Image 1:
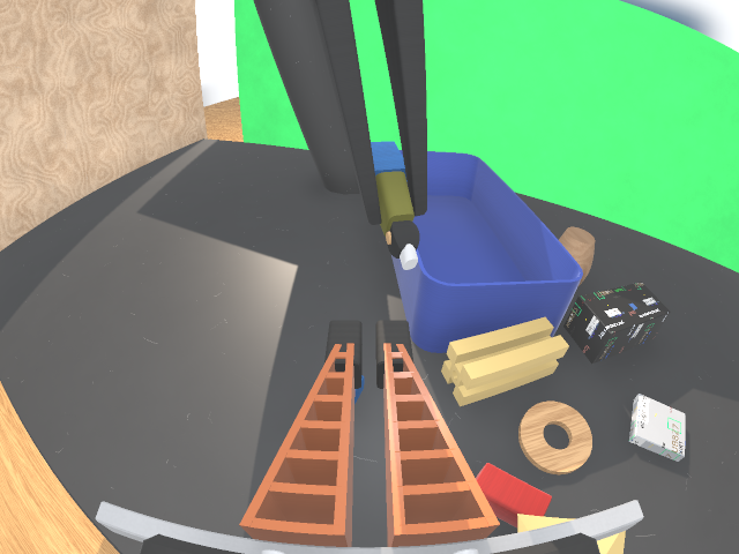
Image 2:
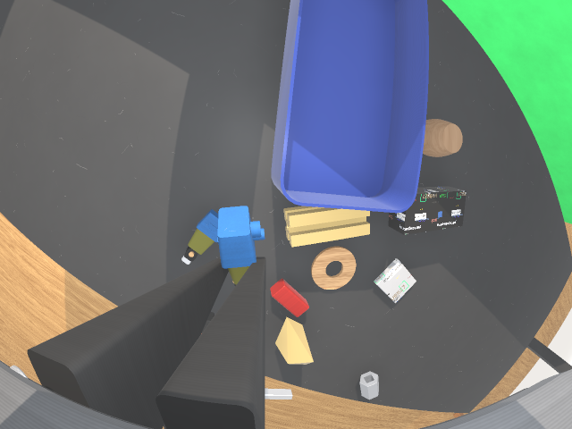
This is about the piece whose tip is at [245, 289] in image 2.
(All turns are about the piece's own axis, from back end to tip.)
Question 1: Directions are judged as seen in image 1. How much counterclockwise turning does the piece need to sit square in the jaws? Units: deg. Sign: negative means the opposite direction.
9
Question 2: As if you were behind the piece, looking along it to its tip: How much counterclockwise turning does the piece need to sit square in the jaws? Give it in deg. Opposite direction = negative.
-9
